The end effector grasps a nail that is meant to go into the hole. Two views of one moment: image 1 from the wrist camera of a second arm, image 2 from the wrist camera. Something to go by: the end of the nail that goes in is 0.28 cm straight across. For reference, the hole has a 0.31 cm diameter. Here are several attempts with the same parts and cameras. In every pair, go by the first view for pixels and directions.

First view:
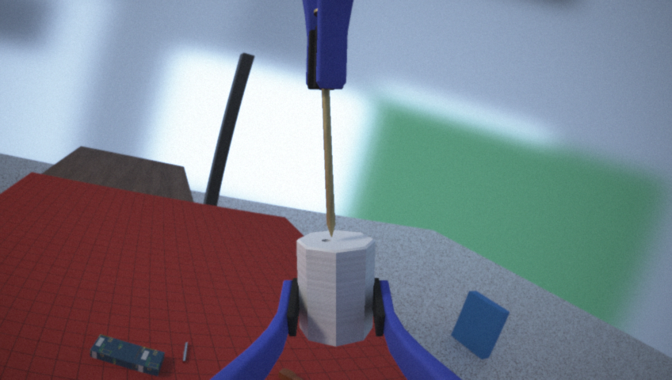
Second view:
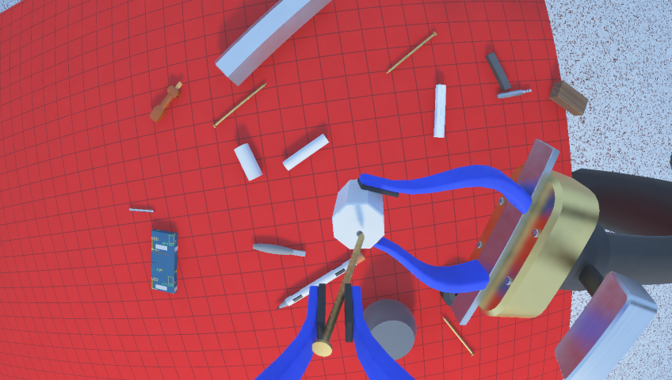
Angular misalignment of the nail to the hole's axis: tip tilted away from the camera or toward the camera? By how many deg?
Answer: Toward, 7°
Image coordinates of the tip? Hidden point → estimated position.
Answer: [331, 236]
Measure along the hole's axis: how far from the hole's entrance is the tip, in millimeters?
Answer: 1.5 mm

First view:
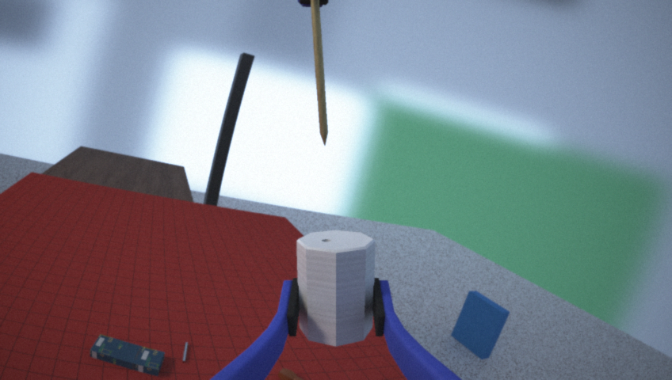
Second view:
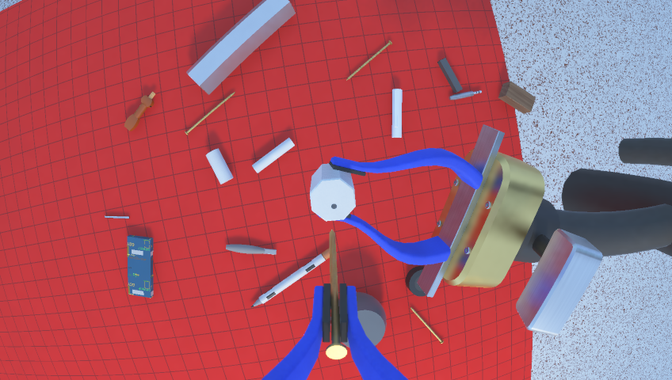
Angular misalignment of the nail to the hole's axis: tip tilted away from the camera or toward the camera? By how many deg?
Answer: Away, 1°
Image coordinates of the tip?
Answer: [324, 146]
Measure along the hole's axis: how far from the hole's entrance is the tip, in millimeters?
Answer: 30.0 mm
